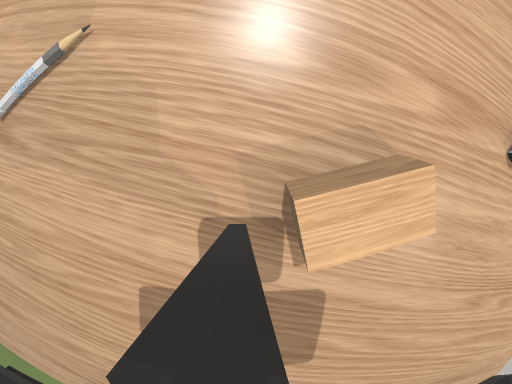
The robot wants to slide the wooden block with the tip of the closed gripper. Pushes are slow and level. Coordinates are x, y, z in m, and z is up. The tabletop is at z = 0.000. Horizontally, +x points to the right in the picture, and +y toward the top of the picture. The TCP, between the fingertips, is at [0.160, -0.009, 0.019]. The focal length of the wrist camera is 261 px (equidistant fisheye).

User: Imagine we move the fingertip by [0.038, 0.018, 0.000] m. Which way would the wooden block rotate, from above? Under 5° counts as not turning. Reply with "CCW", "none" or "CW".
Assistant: CW
